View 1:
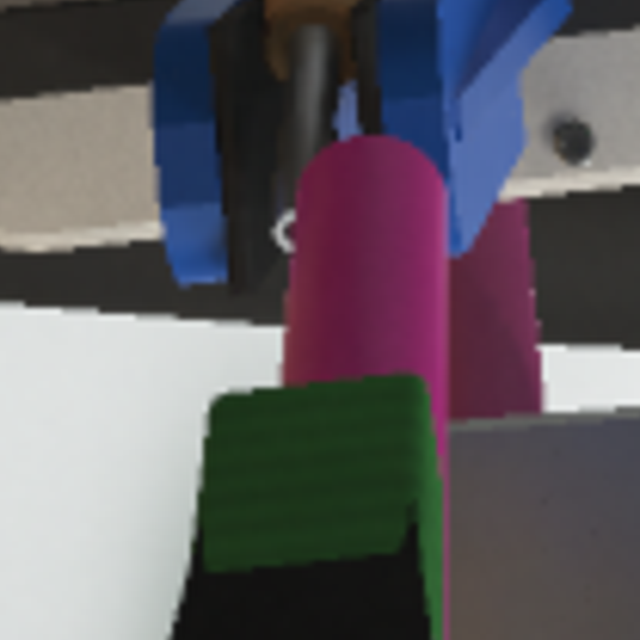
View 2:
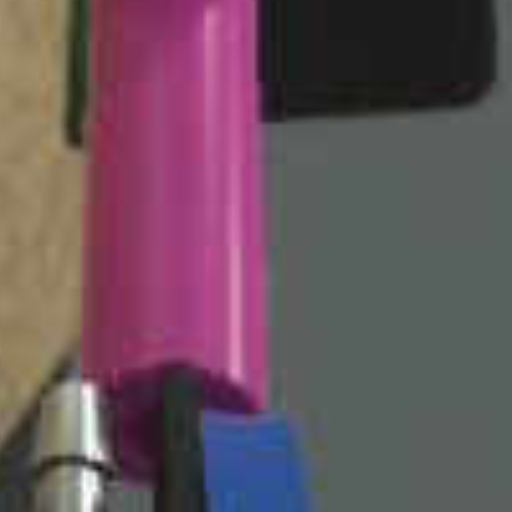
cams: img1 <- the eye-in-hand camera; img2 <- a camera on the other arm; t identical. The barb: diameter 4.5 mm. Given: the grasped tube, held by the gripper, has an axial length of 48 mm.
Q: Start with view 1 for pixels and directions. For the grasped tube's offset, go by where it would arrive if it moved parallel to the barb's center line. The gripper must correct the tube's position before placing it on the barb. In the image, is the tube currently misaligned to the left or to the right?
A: To the right

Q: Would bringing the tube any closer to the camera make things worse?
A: Yes
